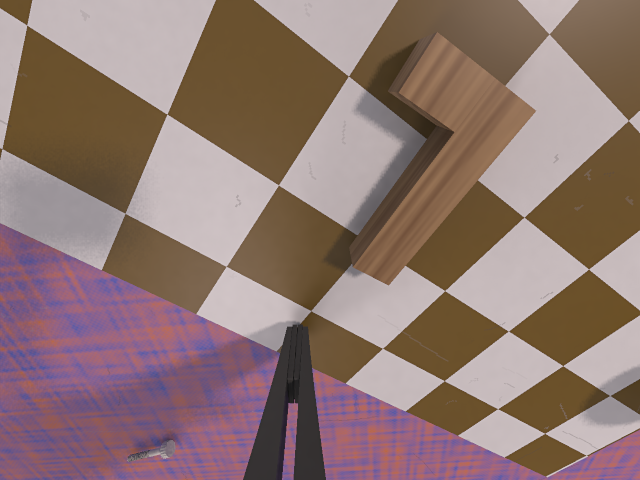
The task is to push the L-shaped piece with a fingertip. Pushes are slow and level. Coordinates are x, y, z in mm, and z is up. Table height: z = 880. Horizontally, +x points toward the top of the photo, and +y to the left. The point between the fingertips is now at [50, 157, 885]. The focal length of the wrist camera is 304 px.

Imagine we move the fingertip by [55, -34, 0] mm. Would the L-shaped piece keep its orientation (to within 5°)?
Yes

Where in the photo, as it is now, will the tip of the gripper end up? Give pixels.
[376, 236]

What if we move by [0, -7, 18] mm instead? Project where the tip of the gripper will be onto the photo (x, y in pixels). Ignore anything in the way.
[311, 364]

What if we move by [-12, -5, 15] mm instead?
[307, 379]
